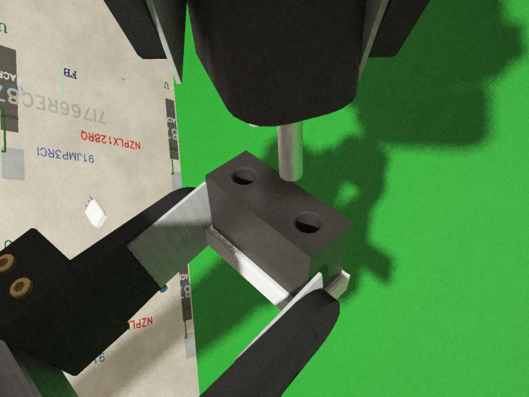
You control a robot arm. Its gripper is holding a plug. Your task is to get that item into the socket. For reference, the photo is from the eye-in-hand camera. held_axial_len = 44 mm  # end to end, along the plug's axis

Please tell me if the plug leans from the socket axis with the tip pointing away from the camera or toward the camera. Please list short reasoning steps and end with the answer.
Tip at (273, 147)
20 mm back along its center line: (267, 53)
If it were straight, that would be at (273, 55)
The difference has a component of 2.4 px away from the camera
At about 2.91 px/mm, that's 2.4 / 2.91 = 0.8 mm
Its back end leans asin(0.8 / 20) = 2° that way, so its tip points toward the camera
=> Toward

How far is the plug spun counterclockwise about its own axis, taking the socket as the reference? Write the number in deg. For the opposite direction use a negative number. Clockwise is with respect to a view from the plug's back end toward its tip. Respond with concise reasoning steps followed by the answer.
Across its tip, its midline runs from (263, 149) to (282, 144)
Matched to the socket, that would run from (265, 152) to (280, 142)
So it's rolled about 24° clockwise
=> -24

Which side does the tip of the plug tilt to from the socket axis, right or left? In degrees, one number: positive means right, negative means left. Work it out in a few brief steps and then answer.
Tip at (273, 147)
20 mm back along its center line: (267, 53)
If it were straight, that would be at (273, 55)
The difference has a component of 6.0 px left
At about 5.89 px/mm, that's 6.0 / 5.89 = 1.0 mm
Its back end leans asin(1.0 / 20) = 3° that way, so its tip points right
=> 3

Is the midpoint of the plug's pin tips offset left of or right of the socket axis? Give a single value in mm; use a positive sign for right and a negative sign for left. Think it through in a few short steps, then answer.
Tip at (273, 147), socket at (274, 197)
Gap along the axis ≈ 9.7 mm
Pushed straight in, it lands at (273, 181)
Its miss has a component of 1.8 px left
Scale that way ≈ 4.66 px/mm
Offset = 1.8 / 4.66 = 0.4 mm
=> -0.4

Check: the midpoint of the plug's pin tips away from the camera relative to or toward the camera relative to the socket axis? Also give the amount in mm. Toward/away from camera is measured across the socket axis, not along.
4.7 mm away

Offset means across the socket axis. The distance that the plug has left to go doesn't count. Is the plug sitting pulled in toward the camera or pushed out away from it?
Pushed out away from the camera, 4.7 mm.

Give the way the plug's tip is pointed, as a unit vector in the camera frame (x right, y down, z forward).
[0.06, 0.72, 0.69]

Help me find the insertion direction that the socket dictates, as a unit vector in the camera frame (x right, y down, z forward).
[0.01, 0.69, 0.72]

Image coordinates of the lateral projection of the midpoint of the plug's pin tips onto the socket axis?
(275, 162)
